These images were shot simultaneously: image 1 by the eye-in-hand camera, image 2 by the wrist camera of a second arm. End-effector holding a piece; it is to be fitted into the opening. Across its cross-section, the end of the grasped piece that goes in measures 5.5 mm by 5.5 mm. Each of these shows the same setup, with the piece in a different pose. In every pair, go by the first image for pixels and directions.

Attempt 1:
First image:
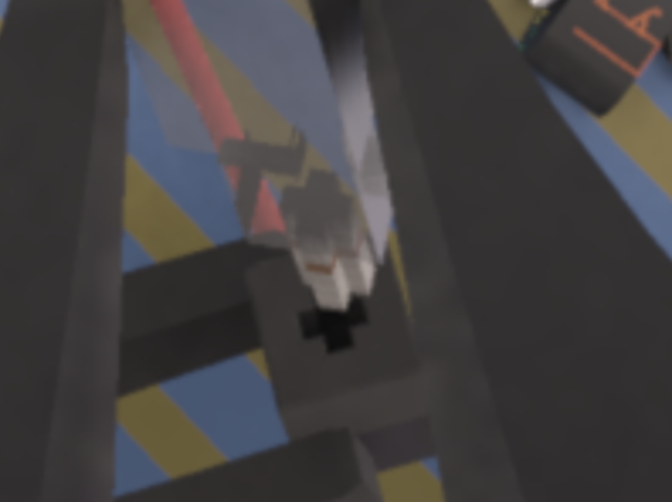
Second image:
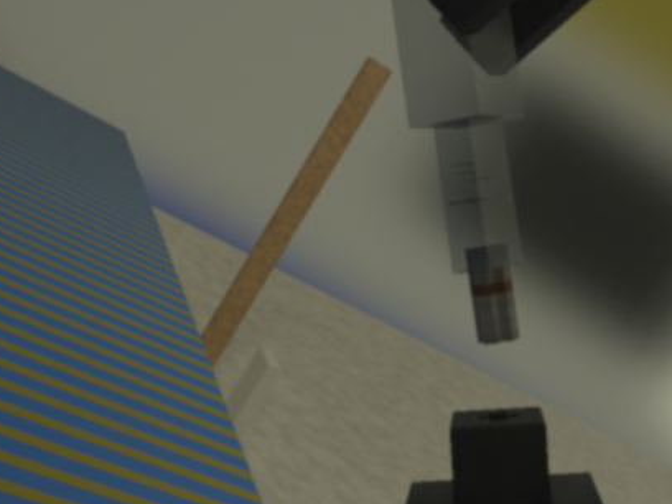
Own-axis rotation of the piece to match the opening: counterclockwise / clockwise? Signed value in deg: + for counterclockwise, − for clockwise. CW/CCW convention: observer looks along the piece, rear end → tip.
27
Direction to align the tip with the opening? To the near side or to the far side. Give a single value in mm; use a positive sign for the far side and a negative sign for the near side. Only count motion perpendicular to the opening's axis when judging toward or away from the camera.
1
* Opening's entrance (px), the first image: [331, 316]
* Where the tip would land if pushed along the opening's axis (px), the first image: [352, 321]

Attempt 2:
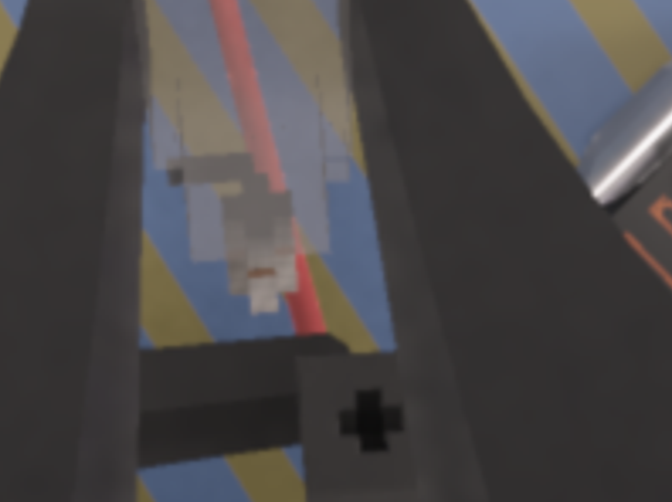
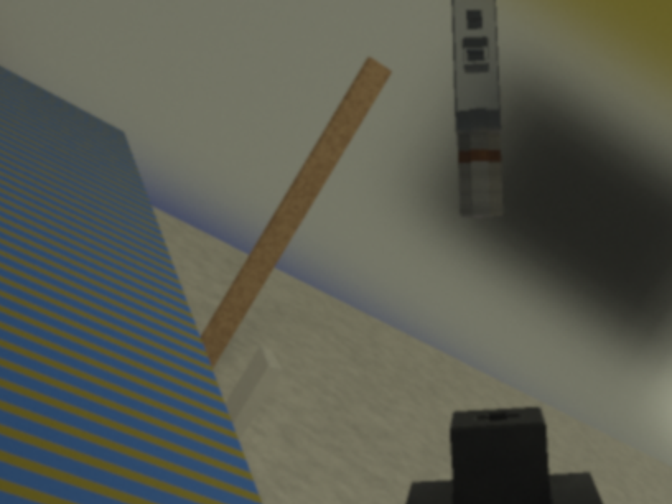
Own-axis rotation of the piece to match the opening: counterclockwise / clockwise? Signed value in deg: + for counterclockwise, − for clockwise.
0
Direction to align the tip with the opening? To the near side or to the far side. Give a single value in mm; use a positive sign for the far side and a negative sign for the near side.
-1
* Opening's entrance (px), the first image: [370, 419]
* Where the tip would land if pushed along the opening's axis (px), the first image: [280, 421]

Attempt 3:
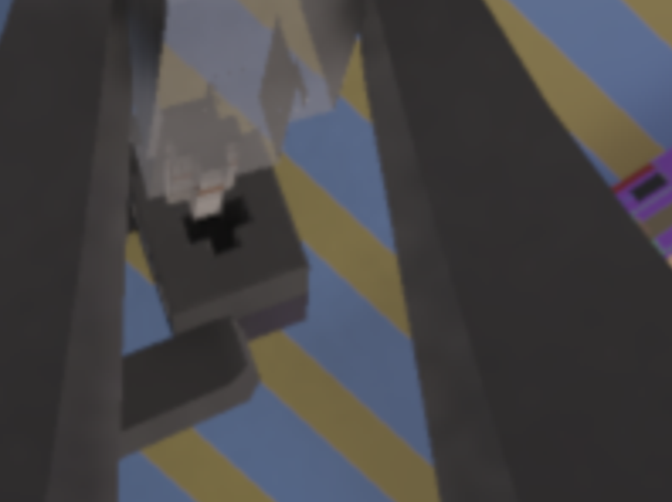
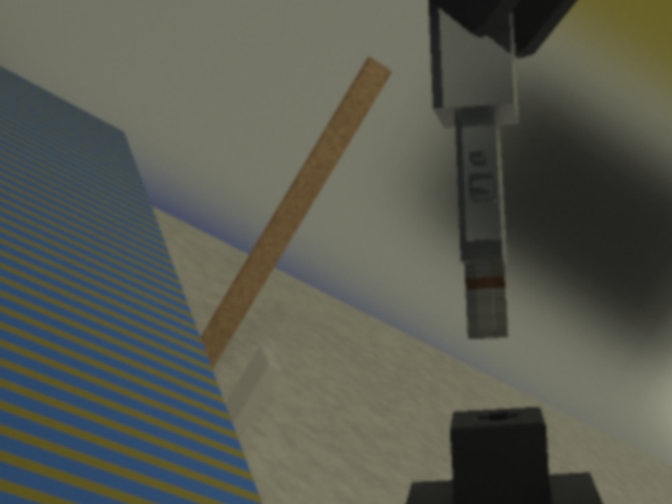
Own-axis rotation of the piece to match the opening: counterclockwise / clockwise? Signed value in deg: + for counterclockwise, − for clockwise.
4
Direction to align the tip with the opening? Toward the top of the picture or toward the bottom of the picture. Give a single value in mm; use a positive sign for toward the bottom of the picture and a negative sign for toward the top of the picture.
0
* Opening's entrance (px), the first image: [215, 219]
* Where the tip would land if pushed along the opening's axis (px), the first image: [201, 217]

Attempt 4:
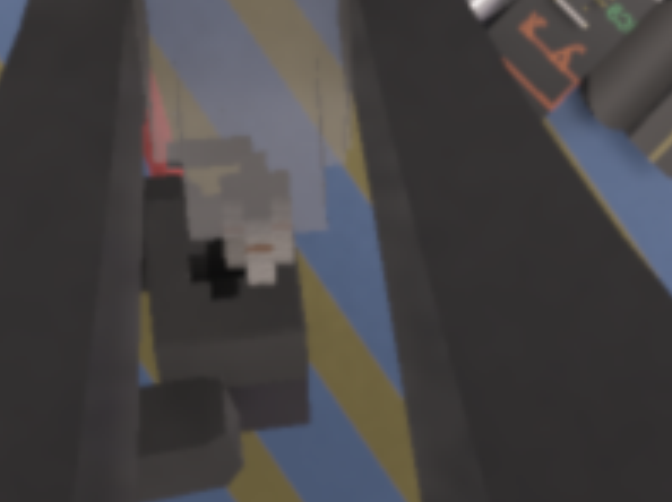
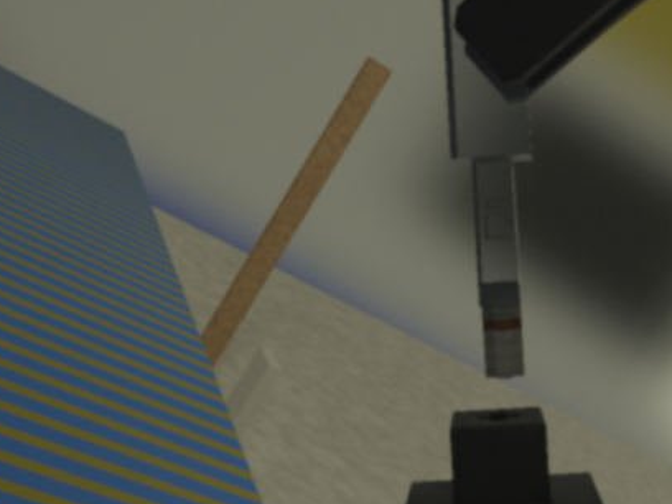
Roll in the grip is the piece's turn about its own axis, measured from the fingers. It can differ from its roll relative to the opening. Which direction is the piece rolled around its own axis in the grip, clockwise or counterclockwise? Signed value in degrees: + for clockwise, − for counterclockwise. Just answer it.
0
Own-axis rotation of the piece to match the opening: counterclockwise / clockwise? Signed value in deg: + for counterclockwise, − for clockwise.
3
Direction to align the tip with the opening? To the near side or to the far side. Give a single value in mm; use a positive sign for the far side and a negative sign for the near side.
1
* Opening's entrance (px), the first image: [221, 264]
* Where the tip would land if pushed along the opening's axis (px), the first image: [261, 276]

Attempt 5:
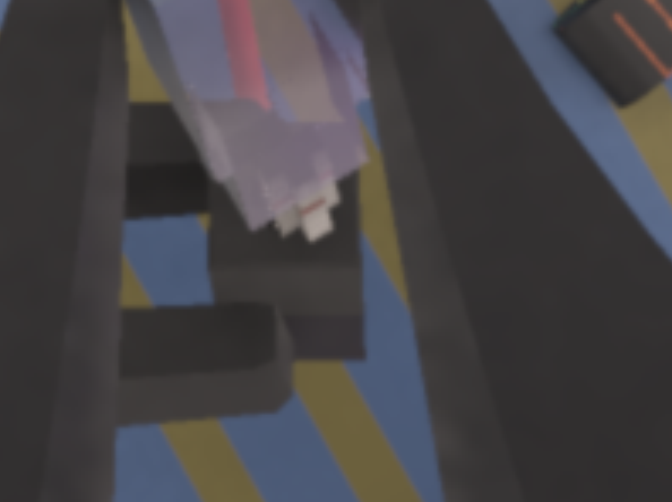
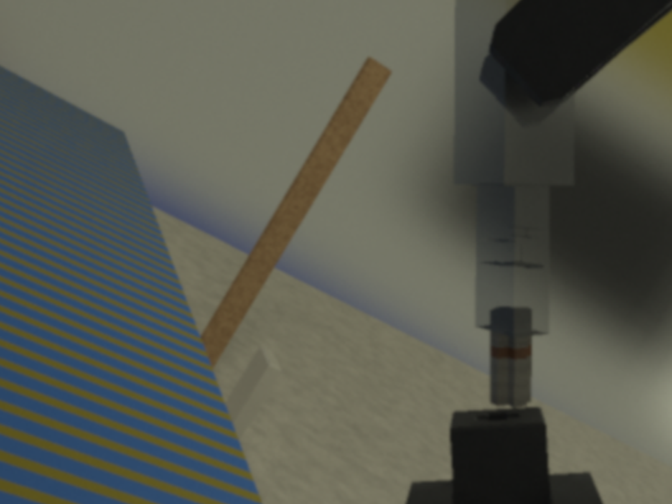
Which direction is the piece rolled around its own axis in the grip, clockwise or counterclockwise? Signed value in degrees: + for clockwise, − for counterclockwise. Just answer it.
-26
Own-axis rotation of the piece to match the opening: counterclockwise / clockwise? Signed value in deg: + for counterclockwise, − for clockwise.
-29
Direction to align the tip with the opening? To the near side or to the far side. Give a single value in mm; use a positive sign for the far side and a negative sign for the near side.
2
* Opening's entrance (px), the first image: [283, 192]
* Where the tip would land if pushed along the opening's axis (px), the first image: [305, 215]
